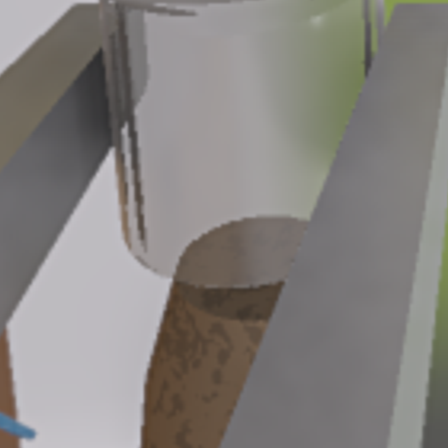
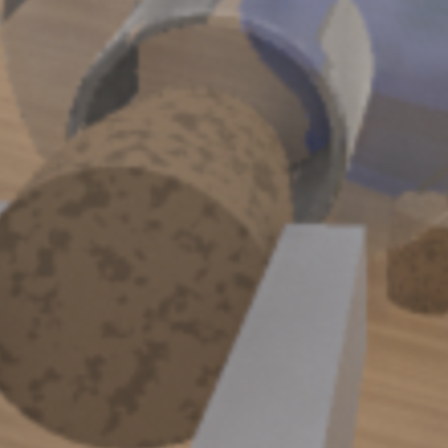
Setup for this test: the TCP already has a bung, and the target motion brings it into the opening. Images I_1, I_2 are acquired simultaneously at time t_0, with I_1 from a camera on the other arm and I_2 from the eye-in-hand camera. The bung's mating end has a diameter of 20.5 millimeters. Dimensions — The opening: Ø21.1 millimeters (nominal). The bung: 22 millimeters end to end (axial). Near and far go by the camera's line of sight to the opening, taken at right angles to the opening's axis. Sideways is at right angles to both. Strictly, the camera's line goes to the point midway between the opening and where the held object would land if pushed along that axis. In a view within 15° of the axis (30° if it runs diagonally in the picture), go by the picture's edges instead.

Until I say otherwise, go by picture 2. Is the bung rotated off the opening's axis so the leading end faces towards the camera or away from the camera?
towards
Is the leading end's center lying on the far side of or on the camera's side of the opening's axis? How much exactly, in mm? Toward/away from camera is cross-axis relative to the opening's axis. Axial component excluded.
far side, 0.2 mm
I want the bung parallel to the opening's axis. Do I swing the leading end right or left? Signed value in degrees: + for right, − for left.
0
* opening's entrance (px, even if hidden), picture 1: (260, 202)
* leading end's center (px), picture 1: (262, 265)
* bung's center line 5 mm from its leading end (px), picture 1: (261, 313)
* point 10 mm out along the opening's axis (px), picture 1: (267, 297)
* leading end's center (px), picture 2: (193, 175)
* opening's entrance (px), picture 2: (207, 145)
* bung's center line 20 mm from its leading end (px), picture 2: (130, 295)
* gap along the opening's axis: 6.6 mm
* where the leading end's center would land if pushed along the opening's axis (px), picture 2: (207, 148)
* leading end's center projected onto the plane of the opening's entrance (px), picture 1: (258, 202)
